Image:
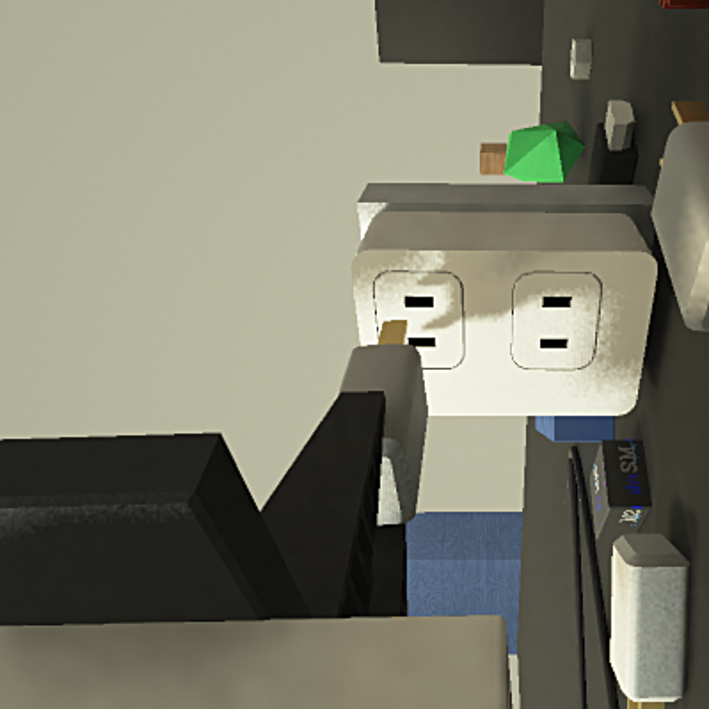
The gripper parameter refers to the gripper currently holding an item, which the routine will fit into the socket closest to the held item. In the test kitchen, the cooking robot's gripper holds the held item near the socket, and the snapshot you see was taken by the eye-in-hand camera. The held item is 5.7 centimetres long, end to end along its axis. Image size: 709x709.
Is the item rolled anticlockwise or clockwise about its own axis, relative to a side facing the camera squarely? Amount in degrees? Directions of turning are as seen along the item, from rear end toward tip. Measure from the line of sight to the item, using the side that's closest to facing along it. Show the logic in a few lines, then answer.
Across its tip, its midline runs from (387, 343) to (411, 342)
Square to the camera, that would run from (387, 340) to (411, 345)
So it's rolled about 18° anticlockwise
Answer: 18° anticlockwise
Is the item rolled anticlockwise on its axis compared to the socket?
Yes
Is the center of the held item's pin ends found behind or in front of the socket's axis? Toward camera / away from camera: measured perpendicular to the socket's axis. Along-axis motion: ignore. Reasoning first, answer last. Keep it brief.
Tip at (399, 343), socket at (420, 322)
Gap along the axis ≈ 11.7 mm
Pushed straight in, it lands at (404, 323)
Its miss has a component of 4.1 px away from the viewer
Scale that way ≈ 3.19 px/mm
Offset = 4.1 / 3.19 = 1.3 mm
Answer: Behind
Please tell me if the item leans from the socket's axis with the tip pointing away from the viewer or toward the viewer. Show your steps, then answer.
Tip at (399, 343)
20 mm back along its center line: (390, 385)
If it were straight, that would be at (390, 383)
The difference has a component of 2.1 px away from the viewer
At about 3.49 px/mm, that's 2.1 / 3.49 = 0.6 mm
Its rear end leans asin(0.6 / 20) = 2° that way, so its tip points toward the viewer
Answer: Toward
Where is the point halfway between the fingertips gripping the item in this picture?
(375, 443)
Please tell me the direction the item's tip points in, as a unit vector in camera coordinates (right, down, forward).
[-0.02, -0.60, 0.80]
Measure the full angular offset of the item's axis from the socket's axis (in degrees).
2
